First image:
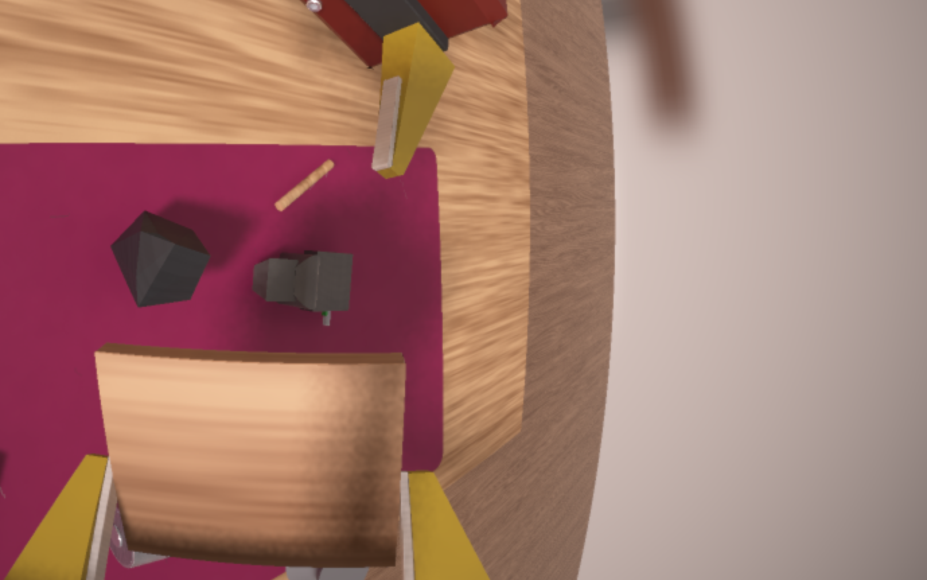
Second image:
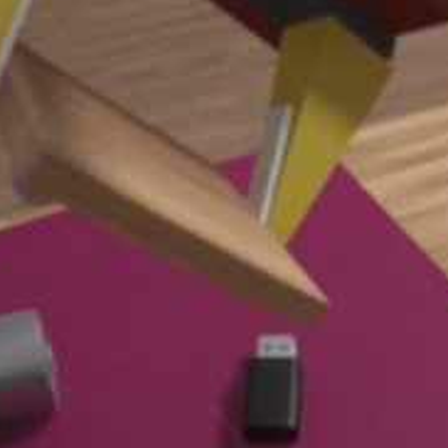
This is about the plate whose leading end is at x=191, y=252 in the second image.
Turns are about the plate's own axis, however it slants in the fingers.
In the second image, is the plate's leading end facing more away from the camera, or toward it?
toward
